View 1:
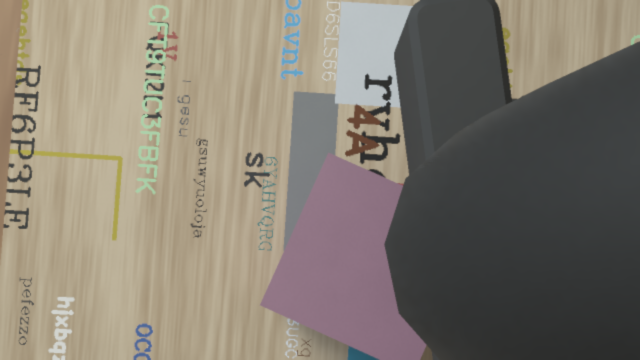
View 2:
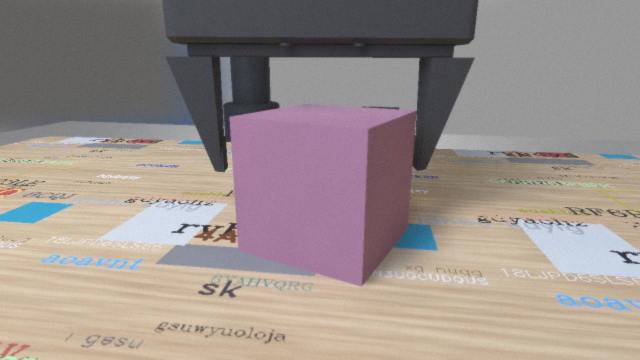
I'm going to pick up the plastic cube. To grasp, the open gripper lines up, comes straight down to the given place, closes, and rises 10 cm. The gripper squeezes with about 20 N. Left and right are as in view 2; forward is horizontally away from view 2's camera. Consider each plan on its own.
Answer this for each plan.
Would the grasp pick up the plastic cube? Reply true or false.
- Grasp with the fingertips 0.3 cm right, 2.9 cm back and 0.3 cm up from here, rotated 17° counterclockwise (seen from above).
true
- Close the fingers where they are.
false
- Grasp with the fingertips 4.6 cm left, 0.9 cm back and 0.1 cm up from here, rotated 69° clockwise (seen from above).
false
